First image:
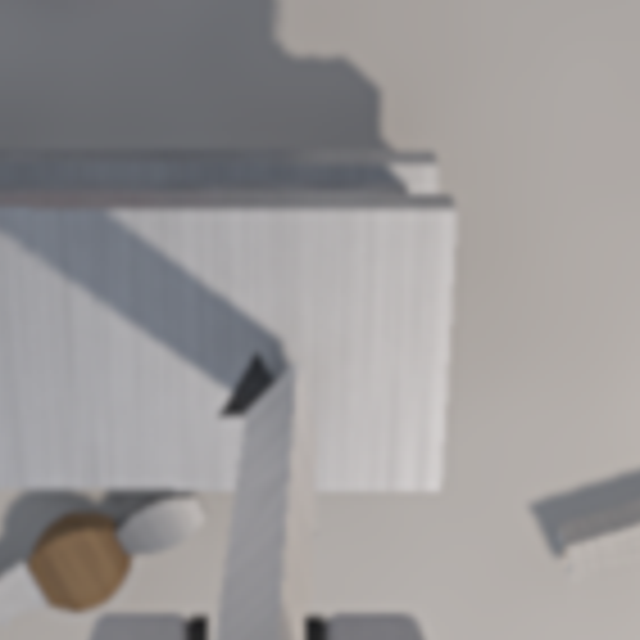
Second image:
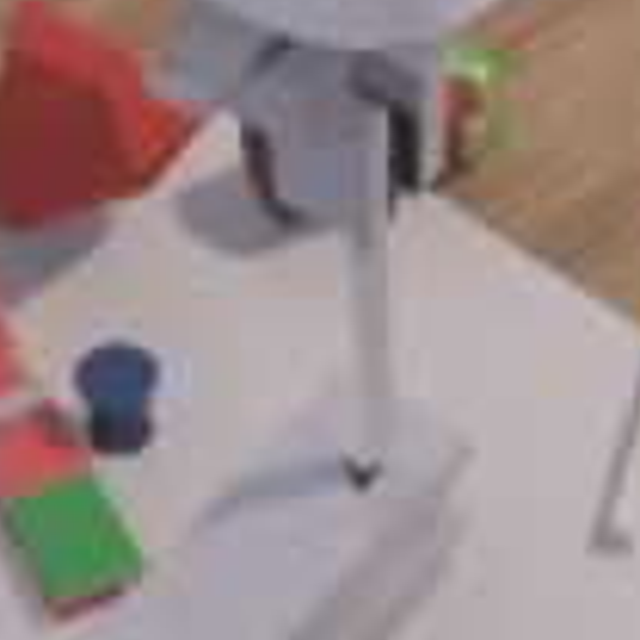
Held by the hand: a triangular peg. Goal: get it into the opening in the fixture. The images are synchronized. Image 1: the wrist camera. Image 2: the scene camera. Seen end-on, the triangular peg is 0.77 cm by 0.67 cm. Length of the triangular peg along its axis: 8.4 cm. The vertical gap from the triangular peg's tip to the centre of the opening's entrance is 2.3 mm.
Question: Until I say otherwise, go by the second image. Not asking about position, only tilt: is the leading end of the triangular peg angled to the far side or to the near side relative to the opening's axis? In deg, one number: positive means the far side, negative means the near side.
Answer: 2
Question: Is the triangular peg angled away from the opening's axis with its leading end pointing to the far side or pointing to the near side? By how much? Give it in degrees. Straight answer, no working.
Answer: Far side, 2 degrees
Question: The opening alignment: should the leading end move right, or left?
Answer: Left
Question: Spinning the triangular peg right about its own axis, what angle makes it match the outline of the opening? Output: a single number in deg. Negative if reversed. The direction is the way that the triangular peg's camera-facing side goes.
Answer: 13
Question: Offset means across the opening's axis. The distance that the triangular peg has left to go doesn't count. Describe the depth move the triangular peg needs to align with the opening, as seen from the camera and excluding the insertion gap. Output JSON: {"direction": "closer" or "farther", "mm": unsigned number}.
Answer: {"direction": "closer", "mm": 3}
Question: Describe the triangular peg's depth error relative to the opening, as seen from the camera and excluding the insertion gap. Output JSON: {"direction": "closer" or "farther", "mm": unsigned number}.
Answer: {"direction": "farther", "mm": 3}
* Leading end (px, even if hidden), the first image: (287, 399)
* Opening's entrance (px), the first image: (256, 394)
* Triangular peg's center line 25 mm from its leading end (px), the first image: (280, 487)
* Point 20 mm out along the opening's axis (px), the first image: (256, 461)
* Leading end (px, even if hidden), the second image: (371, 455)
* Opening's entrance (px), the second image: (362, 475)
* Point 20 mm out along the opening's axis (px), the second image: (361, 402)
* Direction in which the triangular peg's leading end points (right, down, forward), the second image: [0.01, 0.71, 0.71]
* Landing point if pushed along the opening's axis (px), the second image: (371, 463)
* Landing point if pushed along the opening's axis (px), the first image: (286, 392)
